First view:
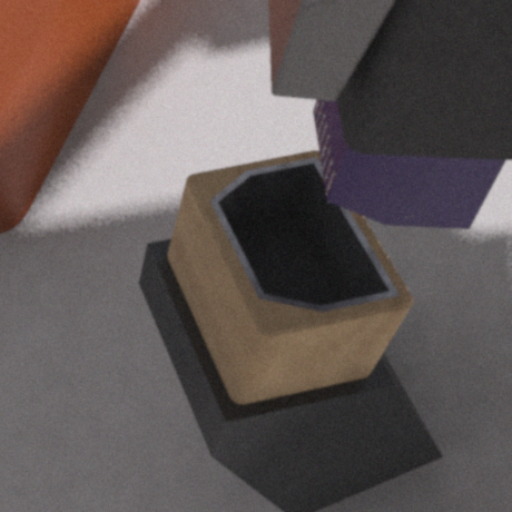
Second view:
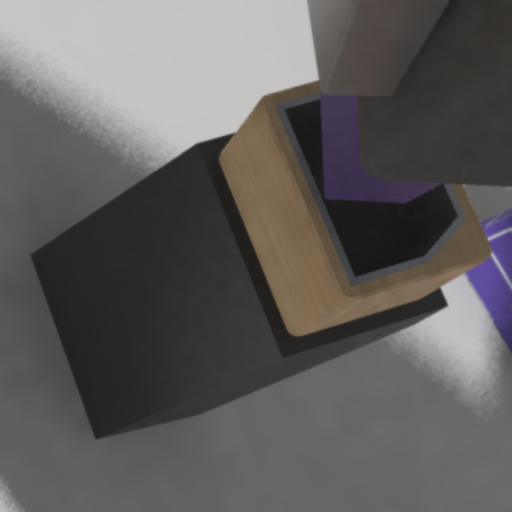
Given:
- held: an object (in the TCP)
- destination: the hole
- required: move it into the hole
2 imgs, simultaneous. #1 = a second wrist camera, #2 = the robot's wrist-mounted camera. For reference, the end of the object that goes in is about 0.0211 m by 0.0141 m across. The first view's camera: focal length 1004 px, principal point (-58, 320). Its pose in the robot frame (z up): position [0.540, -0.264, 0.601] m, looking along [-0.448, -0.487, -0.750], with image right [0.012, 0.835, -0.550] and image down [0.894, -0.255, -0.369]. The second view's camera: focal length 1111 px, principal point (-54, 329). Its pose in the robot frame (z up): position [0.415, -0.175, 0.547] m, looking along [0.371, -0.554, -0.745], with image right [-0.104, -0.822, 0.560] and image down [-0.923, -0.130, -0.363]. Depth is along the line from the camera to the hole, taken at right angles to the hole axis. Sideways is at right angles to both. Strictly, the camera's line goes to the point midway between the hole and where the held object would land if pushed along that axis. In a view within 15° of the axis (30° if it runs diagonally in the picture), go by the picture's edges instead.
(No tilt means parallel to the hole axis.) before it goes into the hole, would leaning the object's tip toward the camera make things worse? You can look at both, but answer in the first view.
yes
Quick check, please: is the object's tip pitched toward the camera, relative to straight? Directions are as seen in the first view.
Yes
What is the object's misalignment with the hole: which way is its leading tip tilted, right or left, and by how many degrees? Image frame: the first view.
Right, 2 degrees
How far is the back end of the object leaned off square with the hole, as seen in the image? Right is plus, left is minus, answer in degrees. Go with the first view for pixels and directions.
-2°
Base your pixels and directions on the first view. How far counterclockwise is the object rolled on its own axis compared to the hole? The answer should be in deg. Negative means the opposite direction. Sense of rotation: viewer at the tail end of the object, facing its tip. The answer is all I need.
-19
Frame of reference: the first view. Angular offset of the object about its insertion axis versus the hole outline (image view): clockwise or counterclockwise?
clockwise
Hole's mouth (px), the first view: (295, 235)
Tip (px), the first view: (383, 159)
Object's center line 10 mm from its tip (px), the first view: (412, 88)
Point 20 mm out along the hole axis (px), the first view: (341, 120)
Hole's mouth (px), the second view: (375, 175)
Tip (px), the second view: (385, 105)
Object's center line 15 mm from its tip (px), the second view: (463, 41)
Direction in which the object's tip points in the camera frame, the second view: [-0.08, 0.19, 0.98]
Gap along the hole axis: 15.5 mm
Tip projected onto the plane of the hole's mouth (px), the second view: (327, 164)
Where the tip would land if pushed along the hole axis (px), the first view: (343, 245)
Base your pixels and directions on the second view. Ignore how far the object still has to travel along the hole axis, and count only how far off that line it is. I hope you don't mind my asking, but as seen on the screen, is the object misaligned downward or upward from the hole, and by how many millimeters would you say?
Upward, 4.8 mm
